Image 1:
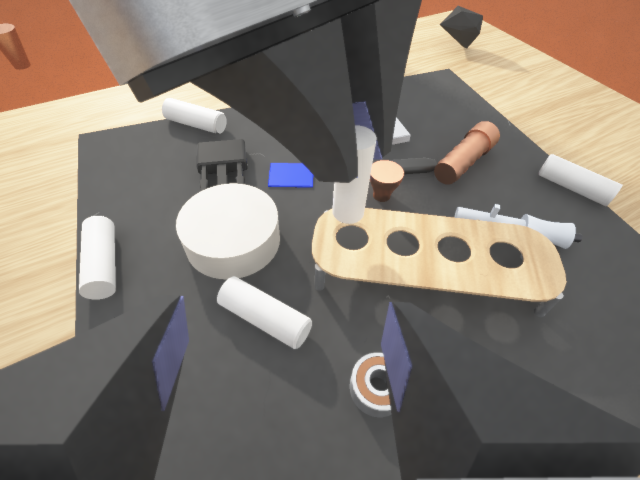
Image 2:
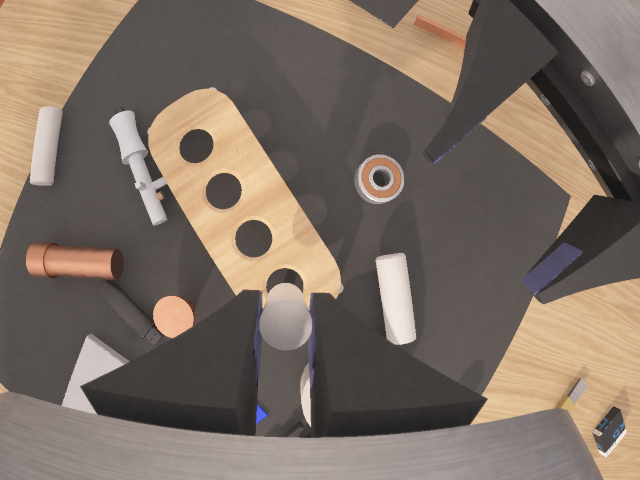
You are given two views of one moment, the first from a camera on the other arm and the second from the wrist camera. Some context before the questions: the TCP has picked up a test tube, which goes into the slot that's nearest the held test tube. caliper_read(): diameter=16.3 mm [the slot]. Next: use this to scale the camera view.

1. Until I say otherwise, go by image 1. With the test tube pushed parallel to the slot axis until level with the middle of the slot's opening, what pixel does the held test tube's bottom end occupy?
(345, 232)
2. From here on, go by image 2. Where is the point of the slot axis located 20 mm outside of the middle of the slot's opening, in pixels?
(284, 293)
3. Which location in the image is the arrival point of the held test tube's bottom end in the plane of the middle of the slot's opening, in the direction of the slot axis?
(285, 295)
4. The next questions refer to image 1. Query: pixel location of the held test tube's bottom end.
(348, 213)
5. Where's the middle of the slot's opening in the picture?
(352, 235)
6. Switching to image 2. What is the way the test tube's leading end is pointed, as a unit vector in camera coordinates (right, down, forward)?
[-0.10, 0.01, 1.00]
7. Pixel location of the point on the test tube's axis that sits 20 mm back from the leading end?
(285, 310)
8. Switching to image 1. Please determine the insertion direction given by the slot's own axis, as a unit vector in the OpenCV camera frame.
[-0.03, 0.62, 0.78]
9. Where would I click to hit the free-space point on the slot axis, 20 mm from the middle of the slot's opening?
(356, 207)
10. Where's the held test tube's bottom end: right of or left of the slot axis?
Left
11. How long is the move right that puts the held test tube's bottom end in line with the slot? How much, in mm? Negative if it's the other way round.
3.4
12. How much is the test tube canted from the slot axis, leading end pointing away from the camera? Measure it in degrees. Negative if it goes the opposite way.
1
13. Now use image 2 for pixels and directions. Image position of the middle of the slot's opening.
(284, 287)
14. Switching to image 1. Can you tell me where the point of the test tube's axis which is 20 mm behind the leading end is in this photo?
(351, 181)
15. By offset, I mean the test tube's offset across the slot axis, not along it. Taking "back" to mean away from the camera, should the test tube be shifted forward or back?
forward
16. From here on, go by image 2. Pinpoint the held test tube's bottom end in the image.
(285, 301)
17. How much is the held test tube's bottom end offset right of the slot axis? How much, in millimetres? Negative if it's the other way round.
0.3
